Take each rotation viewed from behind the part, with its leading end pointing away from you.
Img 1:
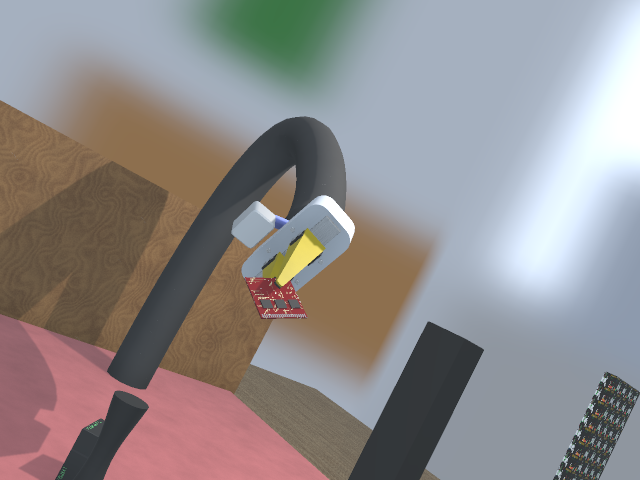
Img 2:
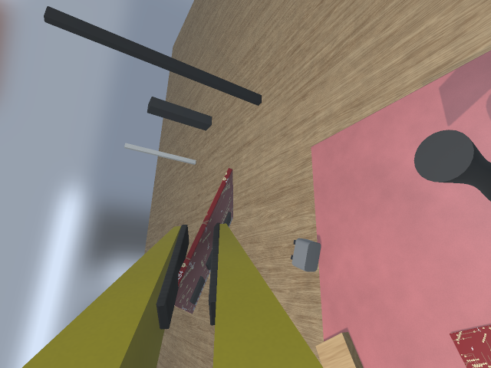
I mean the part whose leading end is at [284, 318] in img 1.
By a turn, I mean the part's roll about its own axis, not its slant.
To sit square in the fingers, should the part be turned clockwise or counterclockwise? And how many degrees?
Counterclockwise, 25°

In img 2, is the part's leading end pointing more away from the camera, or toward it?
Away

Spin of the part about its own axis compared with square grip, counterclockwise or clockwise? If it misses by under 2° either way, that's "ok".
Clockwise
